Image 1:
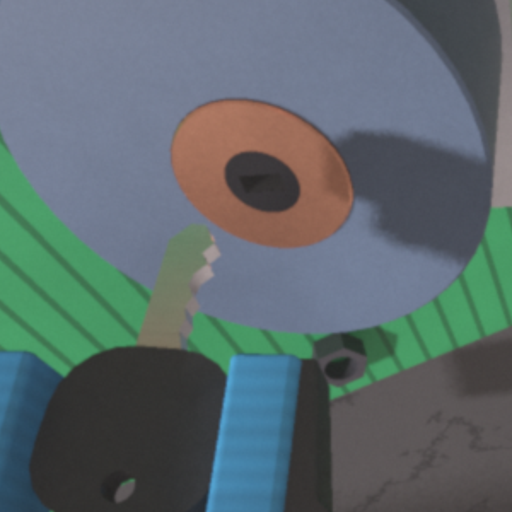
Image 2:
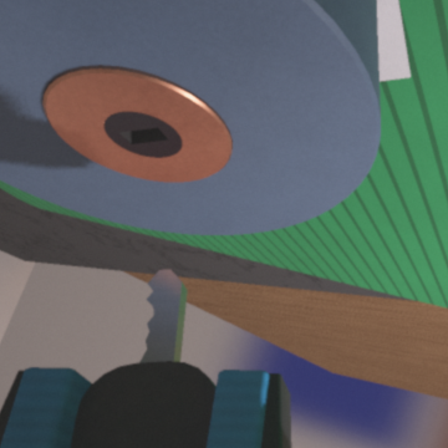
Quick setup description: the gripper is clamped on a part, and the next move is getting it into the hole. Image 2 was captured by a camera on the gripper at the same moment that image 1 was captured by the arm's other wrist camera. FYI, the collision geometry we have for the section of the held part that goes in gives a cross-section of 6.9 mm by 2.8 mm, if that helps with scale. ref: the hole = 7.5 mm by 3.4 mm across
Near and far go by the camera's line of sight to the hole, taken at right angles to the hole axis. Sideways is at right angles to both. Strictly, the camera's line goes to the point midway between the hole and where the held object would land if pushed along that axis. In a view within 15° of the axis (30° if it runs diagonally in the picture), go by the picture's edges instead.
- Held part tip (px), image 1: [202, 230]
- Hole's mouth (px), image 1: [262, 183]
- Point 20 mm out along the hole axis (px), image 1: [232, 264]
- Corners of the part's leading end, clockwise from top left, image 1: [191, 223], [205, 224], [212, 236], [198, 235]
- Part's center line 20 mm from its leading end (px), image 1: [165, 354]
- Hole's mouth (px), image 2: [144, 136]
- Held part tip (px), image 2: [168, 273]
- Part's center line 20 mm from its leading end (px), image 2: [157, 367]
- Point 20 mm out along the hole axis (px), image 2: [139, 237]
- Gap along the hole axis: 22.8 mm
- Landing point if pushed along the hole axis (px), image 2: [172, 166]
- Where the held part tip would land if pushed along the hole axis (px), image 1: [242, 135]
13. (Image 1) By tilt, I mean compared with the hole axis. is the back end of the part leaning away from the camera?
yes
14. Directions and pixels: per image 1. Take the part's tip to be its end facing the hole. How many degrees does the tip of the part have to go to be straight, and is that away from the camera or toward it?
12°, away from the camera
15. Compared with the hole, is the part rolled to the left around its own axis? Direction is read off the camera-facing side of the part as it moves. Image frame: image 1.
No
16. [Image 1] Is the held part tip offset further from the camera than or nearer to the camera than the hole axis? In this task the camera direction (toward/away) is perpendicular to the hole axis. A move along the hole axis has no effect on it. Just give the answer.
Nearer
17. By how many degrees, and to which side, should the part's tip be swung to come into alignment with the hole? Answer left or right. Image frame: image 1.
5 degrees, right
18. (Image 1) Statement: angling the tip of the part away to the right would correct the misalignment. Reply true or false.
true
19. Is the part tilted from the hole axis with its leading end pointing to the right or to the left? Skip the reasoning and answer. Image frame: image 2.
Right
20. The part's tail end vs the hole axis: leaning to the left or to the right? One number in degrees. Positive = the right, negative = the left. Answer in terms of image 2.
-4
